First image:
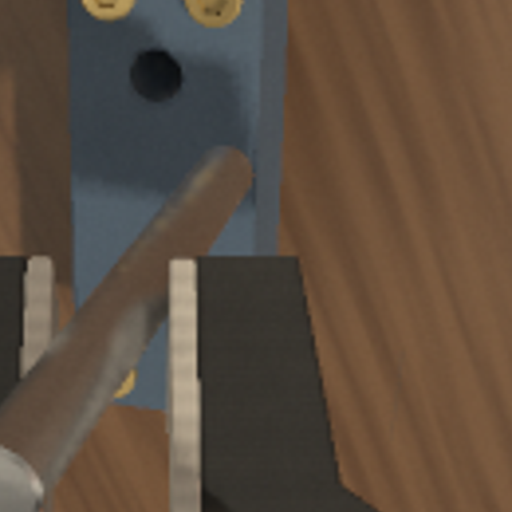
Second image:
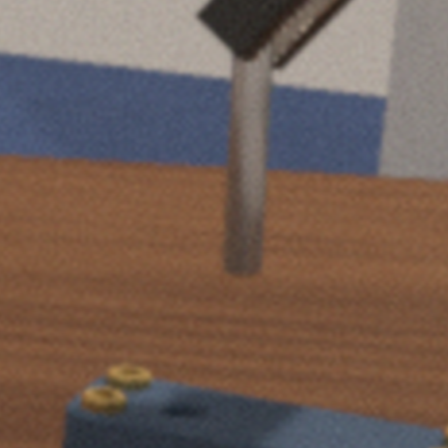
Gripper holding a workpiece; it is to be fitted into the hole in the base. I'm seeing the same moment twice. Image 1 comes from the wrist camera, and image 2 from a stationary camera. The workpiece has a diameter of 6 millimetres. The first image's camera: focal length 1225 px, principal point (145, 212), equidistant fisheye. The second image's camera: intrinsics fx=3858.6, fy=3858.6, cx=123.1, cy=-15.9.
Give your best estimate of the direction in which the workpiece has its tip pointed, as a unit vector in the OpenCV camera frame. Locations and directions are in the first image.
[0.28, -0.34, 0.90]

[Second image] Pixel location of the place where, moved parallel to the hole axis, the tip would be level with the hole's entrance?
(229, 391)

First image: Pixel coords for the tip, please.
(225, 171)

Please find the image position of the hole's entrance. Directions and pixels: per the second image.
(181, 409)

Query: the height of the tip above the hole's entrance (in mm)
19

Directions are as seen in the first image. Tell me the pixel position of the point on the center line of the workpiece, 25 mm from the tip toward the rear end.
(161, 261)

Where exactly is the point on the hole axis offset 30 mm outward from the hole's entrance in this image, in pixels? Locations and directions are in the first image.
(81, 162)

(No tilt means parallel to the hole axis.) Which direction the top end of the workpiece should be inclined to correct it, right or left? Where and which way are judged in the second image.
It should be inclined to the right.

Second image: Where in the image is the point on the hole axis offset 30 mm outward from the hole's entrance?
(200, 212)

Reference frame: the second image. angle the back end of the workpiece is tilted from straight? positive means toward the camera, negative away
+1.7°

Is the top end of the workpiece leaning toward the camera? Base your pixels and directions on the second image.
Yes

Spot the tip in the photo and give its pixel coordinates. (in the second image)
(241, 271)

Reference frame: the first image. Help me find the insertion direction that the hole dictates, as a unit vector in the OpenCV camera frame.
[0.25, -0.38, 0.89]

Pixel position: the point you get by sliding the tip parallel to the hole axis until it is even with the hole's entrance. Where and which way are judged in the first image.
(255, 116)

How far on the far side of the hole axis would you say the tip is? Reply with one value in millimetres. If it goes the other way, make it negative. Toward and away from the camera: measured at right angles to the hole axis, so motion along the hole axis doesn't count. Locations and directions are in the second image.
11

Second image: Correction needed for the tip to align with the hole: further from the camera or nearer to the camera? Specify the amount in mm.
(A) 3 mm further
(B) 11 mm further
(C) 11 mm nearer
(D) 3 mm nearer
C

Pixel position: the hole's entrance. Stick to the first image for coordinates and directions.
(154, 77)
